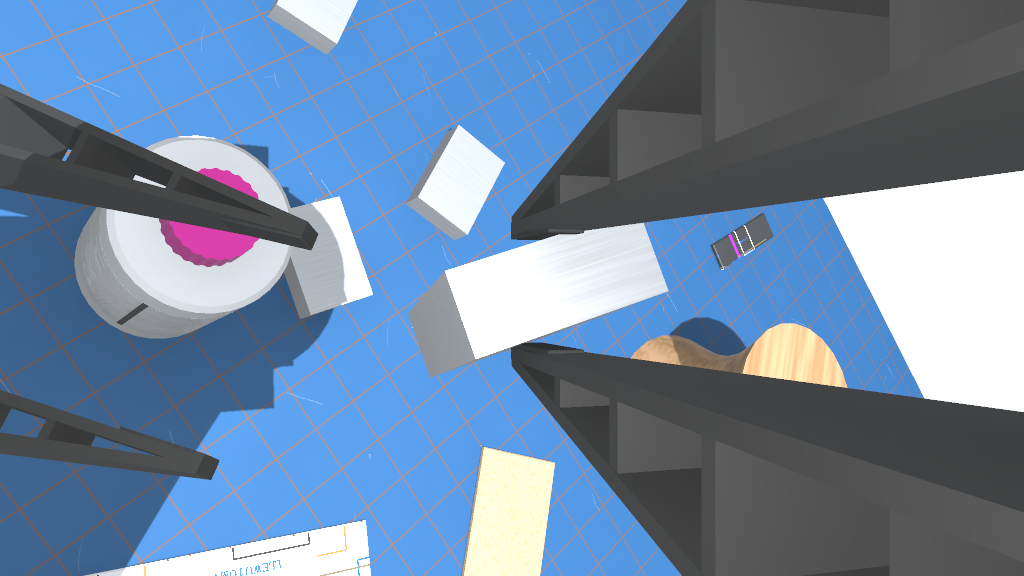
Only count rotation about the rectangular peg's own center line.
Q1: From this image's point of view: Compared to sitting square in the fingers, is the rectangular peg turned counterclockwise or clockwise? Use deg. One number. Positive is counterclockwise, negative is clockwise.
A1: +18
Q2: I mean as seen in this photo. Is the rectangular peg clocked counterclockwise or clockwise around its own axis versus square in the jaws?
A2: counterclockwise
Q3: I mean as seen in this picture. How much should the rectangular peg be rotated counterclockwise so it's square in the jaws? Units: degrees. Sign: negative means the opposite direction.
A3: -18
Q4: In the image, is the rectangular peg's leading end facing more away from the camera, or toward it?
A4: away
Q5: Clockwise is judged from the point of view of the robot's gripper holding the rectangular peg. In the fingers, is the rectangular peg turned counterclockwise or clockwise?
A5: counterclockwise
